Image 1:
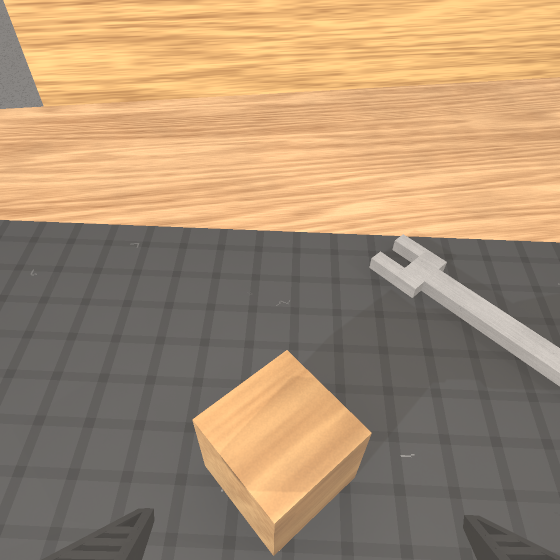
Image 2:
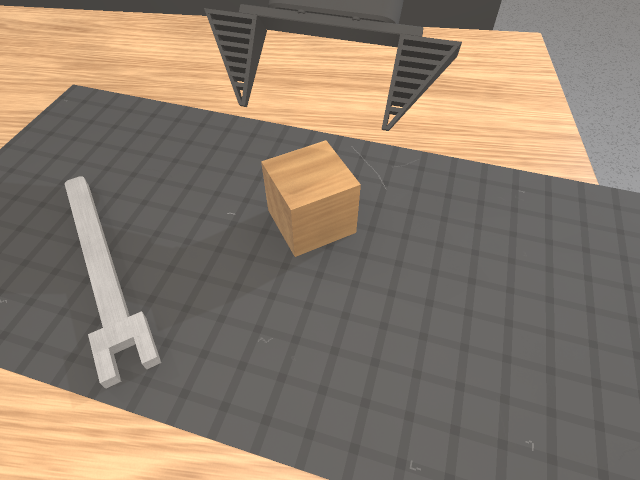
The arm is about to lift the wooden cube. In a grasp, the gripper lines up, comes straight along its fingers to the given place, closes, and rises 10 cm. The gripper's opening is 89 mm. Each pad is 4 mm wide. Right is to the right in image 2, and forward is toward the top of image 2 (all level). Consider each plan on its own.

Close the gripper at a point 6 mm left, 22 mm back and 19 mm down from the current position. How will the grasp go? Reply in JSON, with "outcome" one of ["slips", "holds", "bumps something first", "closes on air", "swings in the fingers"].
{"outcome": "slips"}

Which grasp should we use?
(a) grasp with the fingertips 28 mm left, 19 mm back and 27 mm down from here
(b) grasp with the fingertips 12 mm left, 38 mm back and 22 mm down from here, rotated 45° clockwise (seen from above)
(b)

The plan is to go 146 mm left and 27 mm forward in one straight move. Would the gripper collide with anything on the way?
No

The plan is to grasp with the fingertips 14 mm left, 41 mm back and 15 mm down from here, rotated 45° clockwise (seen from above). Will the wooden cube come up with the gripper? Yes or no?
Yes

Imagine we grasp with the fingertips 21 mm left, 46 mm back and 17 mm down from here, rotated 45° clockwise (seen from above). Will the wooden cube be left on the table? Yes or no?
No

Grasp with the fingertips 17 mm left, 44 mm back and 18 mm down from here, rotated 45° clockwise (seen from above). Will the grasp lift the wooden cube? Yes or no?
Yes

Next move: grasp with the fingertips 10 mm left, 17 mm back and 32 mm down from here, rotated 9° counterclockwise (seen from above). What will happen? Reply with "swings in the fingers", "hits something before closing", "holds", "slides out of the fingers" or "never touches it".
slides out of the fingers

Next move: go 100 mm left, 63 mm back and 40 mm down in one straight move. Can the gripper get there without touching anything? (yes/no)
no

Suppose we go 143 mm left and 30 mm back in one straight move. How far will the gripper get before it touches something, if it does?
All the way

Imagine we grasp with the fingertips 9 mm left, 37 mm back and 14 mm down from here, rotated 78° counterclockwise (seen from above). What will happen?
It slips out of the fingers as they lift.
